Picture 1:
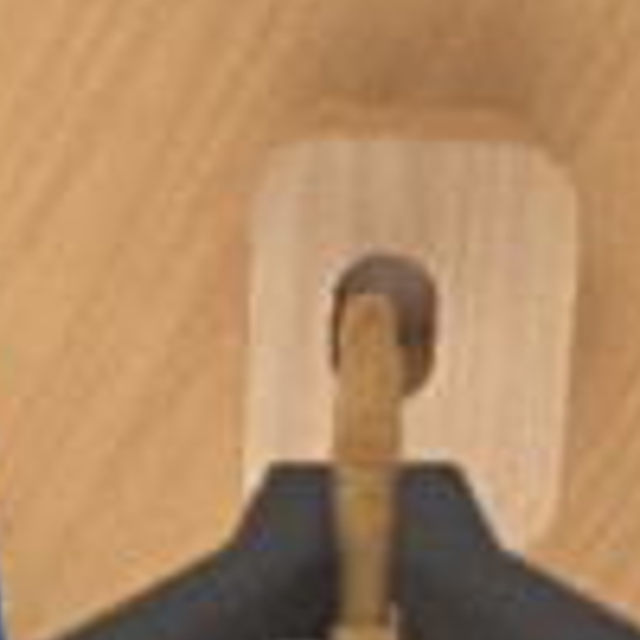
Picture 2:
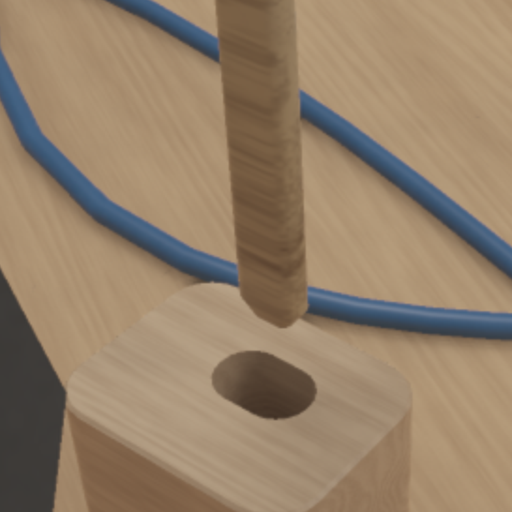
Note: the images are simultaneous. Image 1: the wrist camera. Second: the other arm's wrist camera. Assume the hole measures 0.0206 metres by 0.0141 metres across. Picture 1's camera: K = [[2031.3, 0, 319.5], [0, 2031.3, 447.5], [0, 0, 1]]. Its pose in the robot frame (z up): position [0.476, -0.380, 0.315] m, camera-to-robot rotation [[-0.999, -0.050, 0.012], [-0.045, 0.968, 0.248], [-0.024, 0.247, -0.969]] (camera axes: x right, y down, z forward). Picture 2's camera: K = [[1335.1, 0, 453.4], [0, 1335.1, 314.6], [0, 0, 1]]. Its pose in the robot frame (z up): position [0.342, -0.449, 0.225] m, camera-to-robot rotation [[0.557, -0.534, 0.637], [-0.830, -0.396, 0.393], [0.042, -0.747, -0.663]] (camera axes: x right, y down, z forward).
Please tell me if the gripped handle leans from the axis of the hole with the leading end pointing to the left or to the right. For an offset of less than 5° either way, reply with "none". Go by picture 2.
none
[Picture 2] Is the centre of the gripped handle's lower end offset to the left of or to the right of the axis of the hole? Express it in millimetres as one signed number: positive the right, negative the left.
+2.7
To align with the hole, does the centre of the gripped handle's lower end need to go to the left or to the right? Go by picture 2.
Left
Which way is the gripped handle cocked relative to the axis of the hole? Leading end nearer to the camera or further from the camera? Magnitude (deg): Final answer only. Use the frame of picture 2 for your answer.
Nearer, 0.2°
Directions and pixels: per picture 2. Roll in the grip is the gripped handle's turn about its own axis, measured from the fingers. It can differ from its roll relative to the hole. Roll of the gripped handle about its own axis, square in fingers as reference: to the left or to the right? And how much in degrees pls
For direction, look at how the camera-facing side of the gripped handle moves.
Left, 2.4°
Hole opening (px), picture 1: [383, 330]
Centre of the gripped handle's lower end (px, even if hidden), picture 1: [368, 340]
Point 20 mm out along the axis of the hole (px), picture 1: [385, 361]
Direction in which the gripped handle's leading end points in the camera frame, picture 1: [0.03, -0.25, 0.97]
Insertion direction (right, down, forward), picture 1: [0.02, -0.25, 0.97]
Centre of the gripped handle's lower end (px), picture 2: [274, 316]
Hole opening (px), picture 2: [263, 384]
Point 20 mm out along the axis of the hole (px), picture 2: [257, 301]
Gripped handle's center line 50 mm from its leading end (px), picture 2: [259, 68]
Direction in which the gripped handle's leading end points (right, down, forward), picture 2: [-0.04, 0.75, 0.66]
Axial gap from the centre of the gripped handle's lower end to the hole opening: 16.1 mm
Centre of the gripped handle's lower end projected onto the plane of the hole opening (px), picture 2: [278, 381]
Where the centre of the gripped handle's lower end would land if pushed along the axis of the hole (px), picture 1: [368, 316]
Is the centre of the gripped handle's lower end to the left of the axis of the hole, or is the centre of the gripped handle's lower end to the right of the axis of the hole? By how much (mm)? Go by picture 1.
Left, 2.1 mm
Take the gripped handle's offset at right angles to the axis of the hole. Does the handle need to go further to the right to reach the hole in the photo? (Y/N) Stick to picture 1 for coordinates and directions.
Y
